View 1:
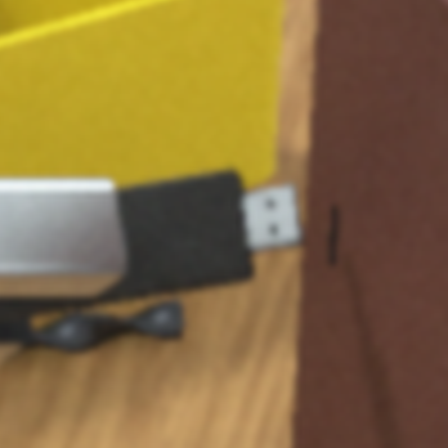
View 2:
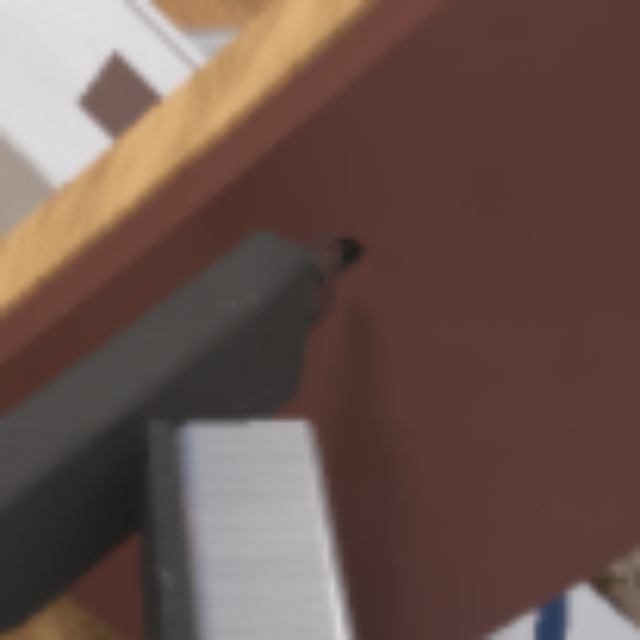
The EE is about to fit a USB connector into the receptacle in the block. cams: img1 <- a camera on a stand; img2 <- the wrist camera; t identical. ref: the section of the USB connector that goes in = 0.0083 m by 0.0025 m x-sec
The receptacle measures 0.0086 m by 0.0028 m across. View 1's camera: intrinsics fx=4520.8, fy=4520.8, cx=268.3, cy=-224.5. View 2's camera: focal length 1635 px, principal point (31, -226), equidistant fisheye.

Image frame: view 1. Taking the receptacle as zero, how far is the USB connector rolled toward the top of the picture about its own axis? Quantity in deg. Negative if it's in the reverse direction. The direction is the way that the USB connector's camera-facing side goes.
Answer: 40
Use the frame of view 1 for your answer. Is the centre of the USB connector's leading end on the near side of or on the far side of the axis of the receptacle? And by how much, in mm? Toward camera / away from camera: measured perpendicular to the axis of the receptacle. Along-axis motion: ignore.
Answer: far side, 0.6 mm
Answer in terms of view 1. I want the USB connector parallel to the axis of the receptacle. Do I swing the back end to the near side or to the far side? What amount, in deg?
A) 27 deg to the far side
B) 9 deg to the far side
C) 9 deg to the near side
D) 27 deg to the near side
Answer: D
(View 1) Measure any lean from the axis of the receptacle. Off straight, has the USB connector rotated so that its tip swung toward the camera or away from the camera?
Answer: Toward the camera
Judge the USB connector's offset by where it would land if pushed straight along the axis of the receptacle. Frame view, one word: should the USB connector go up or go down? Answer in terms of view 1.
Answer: down
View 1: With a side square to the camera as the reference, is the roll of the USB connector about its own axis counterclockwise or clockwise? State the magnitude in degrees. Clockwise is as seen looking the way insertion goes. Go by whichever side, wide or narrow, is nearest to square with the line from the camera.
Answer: Unclear from this view: probably between 7 deg clockwise and 26 deg counterclockwise. I'd look again from closer, or from another side.
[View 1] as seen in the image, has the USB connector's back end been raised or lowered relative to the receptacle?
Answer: it's been lowered.
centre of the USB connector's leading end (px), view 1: (298, 215)
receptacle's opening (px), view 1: (333, 235)
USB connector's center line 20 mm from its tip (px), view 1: (149, 240)
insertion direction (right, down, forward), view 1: [0.95, -0.03, 0.32]
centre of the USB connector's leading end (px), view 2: (325, 273)
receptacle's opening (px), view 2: (323, 269)
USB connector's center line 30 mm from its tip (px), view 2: (95, 459)
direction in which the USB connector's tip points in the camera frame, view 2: [0.65, -0.21, 0.73]
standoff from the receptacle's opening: 4.4 mm
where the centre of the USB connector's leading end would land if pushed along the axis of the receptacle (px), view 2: (330, 242)
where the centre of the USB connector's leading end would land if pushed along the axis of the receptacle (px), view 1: (330, 213)
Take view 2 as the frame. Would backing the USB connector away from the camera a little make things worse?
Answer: No
